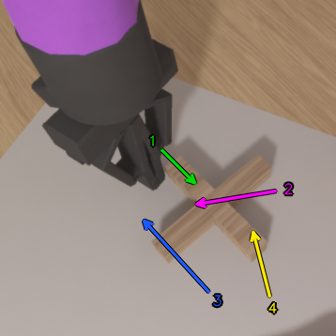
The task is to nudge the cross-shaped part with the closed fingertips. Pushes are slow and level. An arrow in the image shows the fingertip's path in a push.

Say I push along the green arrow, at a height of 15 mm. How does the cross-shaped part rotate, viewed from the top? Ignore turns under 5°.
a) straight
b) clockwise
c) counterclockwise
a
